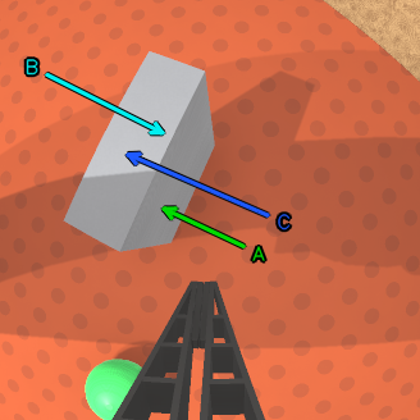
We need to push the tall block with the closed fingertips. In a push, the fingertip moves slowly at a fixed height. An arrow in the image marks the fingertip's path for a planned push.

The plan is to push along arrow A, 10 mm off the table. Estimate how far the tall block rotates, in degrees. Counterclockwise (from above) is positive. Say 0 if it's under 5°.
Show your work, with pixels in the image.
The push goes from (243, 246) to (164, 208).
In the image, it goes mostly left.
The center of mass is at (161, 171). Projected to the push's height, it's at (174, 184).
The push's line passes below the center of mass.
Pushing left, below the center of mass, turns it clockwise.
Answer: -22
